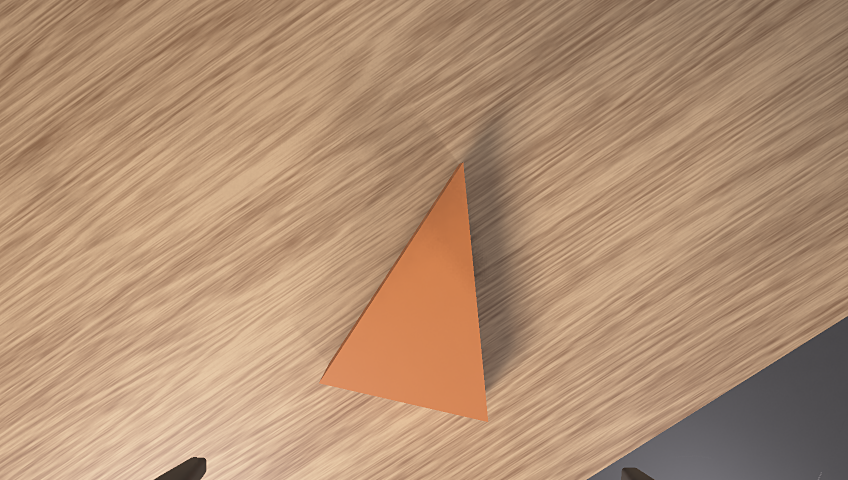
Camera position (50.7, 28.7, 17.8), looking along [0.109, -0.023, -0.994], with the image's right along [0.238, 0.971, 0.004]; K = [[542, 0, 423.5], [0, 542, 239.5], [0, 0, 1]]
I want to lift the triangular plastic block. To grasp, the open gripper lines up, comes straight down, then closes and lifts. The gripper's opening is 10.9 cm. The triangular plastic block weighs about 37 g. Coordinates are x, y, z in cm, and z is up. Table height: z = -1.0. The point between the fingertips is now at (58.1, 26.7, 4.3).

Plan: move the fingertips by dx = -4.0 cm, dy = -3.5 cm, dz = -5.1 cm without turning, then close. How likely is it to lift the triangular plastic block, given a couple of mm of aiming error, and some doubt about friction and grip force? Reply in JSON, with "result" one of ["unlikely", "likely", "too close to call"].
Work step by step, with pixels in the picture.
Open fingertips: (134, 307) and (446, 315)
Their height above the table: 0.2 cm
Way in: a finger hits the triangular plastic block at (450, 333).
Answer: {"result": "unlikely"}
